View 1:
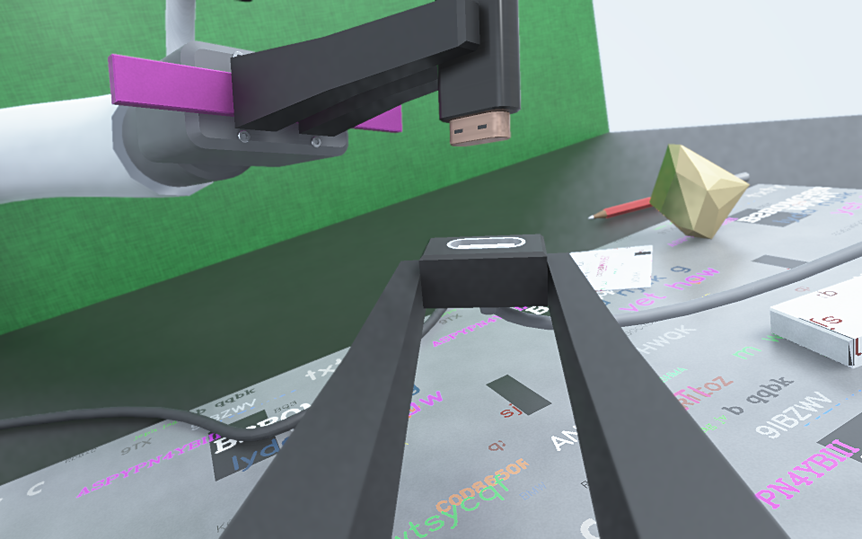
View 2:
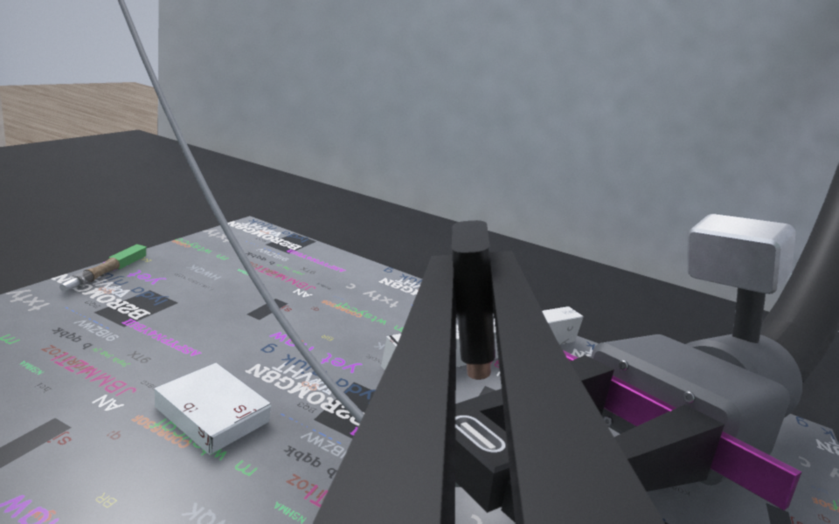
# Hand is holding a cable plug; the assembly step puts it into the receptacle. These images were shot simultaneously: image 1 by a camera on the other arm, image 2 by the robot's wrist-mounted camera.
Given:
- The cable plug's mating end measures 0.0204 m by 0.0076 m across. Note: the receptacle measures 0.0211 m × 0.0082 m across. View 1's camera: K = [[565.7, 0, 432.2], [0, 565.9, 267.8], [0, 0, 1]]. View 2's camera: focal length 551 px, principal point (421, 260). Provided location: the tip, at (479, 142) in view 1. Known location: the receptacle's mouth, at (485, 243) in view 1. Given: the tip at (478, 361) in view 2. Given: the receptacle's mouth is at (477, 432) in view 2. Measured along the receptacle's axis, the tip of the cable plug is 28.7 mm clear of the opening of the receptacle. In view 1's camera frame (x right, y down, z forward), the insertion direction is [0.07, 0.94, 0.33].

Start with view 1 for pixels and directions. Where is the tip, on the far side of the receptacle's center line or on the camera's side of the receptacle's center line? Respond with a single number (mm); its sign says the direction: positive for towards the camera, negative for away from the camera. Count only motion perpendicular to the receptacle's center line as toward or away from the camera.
-5.6
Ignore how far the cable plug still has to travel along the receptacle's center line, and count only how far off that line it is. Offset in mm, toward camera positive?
-5.6 mm
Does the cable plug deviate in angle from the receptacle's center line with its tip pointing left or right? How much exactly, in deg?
left, 1°
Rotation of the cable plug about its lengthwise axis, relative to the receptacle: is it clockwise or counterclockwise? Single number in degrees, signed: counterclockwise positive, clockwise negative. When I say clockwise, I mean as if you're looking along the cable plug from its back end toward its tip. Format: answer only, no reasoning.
-38
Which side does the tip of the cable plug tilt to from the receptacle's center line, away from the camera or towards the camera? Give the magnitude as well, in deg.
towards, 14°
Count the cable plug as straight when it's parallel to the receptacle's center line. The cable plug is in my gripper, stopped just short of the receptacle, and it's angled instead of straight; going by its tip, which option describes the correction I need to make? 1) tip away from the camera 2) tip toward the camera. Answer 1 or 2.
1
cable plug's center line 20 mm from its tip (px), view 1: (477, 71)
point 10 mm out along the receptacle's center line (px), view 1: (484, 209)
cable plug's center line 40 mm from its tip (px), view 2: (471, 249)
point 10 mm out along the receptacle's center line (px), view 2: (481, 407)
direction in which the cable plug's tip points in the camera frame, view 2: [0.10, 0.92, 0.39]
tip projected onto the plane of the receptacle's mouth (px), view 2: (467, 438)
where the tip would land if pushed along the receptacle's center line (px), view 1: (483, 237)
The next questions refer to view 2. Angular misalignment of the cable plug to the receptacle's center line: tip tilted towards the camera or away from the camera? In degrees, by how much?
away, 10°
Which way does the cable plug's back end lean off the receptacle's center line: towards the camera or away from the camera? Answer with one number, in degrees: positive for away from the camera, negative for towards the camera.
-10
